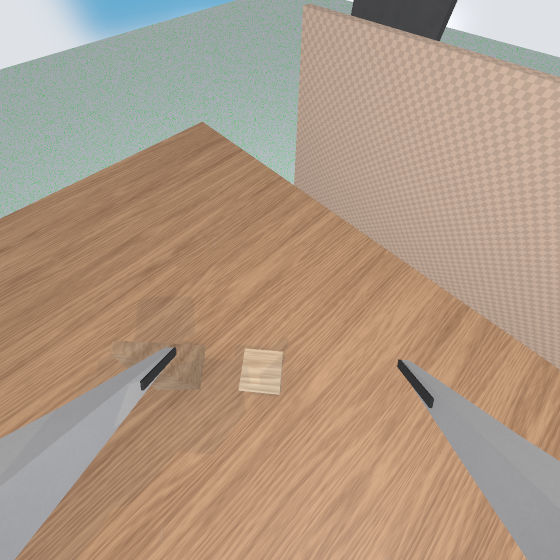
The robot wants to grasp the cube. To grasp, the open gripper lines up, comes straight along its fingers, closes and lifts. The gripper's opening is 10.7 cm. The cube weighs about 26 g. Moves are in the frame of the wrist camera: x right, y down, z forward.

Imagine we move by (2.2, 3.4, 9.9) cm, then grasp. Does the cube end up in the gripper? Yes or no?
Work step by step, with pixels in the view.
Open fingertips: (249, 353) and (364, 359)
Their height above the table: 3.1 cm
Way in: a finger hits the cube at (247, 358).
Answer: No

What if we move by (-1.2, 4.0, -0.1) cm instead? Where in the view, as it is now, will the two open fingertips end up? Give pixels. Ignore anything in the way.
(151, 433) and (372, 448)

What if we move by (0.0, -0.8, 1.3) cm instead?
(187, 329) and (384, 338)

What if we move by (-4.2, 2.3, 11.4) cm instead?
(187, 337) and (294, 343)

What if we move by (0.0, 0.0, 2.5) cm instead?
(195, 337) and (374, 347)

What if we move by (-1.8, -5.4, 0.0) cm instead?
(140, 240) and (360, 248)

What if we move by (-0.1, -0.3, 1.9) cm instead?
(189, 335) and (377, 345)

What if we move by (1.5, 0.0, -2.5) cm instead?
(185, 371) and (474, 388)

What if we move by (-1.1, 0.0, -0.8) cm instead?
(144, 356) and (382, 369)
